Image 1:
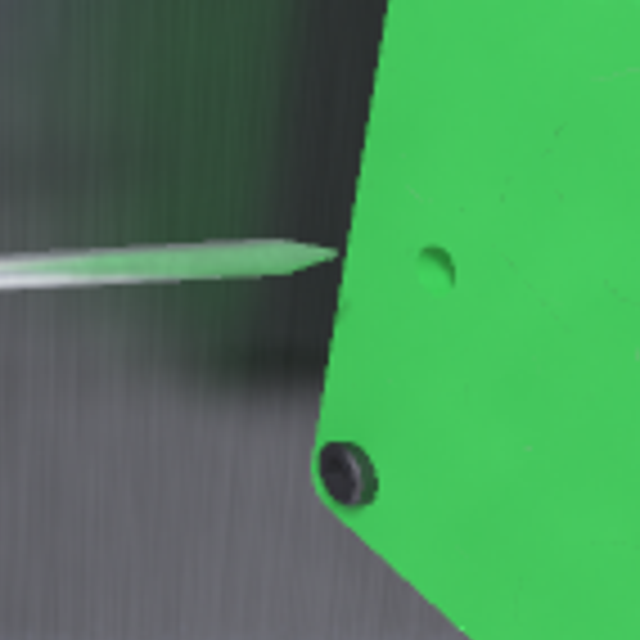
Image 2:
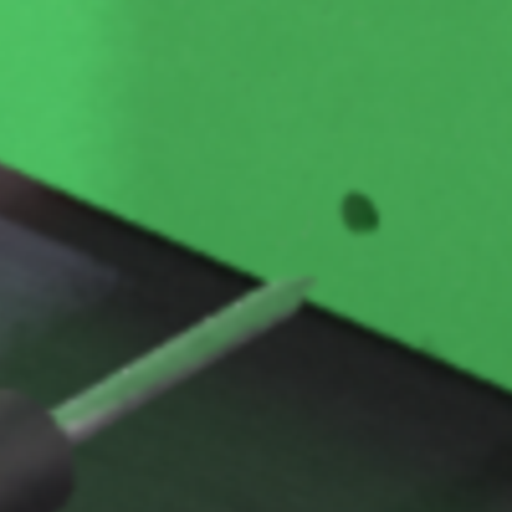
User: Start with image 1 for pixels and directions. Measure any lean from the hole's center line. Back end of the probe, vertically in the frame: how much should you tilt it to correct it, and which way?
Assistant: 2°, up

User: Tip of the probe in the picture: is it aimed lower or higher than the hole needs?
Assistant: higher

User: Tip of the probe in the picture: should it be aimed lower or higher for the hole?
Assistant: lower

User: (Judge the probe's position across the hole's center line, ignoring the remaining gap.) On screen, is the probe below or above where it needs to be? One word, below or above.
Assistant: above

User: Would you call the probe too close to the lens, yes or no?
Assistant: No
